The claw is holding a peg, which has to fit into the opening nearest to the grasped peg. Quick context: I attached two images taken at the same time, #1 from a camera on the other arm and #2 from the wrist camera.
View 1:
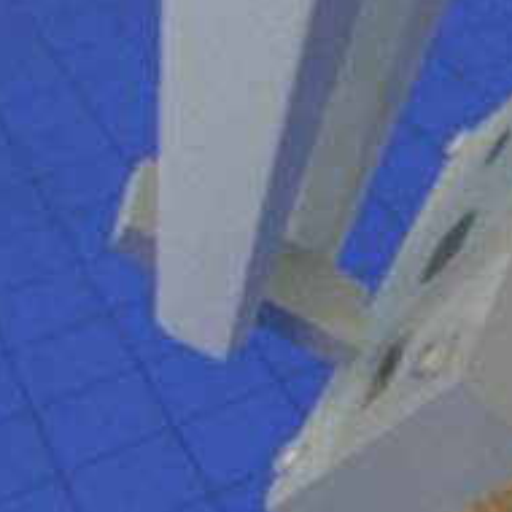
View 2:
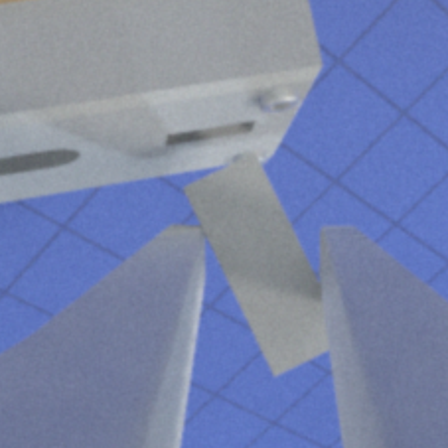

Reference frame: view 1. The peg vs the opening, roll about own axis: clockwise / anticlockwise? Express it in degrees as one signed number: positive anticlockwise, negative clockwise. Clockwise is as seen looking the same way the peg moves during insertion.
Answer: 8

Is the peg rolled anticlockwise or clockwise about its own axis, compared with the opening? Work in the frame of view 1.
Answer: anticlockwise

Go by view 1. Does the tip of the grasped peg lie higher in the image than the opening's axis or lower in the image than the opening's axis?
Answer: higher

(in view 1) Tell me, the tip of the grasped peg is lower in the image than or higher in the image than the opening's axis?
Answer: higher

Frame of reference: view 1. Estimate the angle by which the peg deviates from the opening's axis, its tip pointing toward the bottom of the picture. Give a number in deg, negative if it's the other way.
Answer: -10

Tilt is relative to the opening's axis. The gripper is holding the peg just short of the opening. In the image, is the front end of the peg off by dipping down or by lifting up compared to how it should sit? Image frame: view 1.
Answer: up

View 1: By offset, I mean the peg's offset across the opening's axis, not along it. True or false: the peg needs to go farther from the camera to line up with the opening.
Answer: True

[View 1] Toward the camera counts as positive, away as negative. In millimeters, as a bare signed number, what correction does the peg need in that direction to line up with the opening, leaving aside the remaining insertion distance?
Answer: -1.2

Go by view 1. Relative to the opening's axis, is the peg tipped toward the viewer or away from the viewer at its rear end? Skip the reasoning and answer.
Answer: toward

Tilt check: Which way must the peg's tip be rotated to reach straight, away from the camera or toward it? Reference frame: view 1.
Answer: The tip must be rotated 10° toward the camera.
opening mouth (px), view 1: x=388, y=368
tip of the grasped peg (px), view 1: x=357, y=328
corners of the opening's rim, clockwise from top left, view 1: x=391, y=345, x=417, y=325, x=384, y=392, x=358, y=411
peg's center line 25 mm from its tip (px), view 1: x=170, y=224
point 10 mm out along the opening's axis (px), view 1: x=327, y=317
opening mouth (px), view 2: x=210, y=133
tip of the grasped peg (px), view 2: x=219, y=172
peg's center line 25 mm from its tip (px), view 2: x=295, y=328
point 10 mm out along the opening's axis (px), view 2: x=223, y=198
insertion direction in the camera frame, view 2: [-0.20, -0.97, 0.13]
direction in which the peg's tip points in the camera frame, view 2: [-0.44, -0.90, 0.08]
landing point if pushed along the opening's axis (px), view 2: x=210, y=129
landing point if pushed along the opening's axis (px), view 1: x=396, y=361

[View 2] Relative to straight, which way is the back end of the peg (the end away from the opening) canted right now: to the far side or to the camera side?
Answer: Far side

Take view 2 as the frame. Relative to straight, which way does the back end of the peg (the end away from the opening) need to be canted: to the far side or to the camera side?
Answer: Camera side
